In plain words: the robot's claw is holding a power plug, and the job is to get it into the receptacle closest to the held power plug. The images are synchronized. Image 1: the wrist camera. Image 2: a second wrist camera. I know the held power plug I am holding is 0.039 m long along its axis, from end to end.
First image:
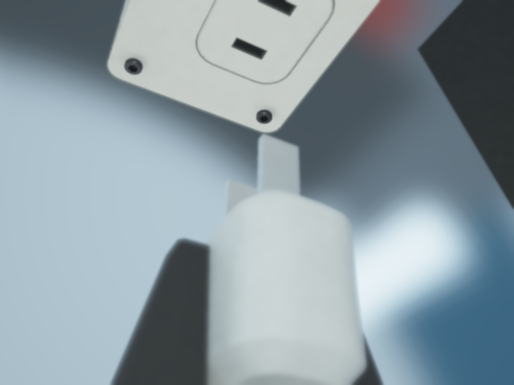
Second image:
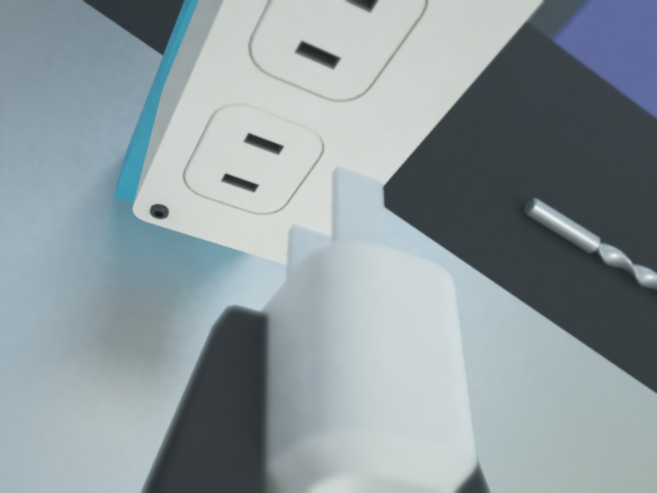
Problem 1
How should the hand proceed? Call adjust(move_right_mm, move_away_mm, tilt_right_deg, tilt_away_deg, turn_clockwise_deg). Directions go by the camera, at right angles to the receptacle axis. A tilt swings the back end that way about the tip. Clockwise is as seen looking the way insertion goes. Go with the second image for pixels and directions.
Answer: adjust(-0.1, -0.2, 0, 0, 0)
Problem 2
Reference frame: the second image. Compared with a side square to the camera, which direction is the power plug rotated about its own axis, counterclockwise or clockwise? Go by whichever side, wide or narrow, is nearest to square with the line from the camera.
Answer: Clockwise
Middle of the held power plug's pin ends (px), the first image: x=260, y=164
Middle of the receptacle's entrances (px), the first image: x=262, y=27
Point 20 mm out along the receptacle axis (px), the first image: x=261, y=90
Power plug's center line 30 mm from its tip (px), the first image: x=256, y=335
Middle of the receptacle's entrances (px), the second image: x=335, y=26
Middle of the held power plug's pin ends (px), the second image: x=333, y=205
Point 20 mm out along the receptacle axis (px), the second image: x=333, y=108
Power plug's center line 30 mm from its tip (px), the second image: x=332, y=426
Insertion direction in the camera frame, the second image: [0.01, -0.79, 0.61]
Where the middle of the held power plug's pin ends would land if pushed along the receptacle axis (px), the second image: x=335, y=27
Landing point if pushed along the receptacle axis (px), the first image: x=262, y=26
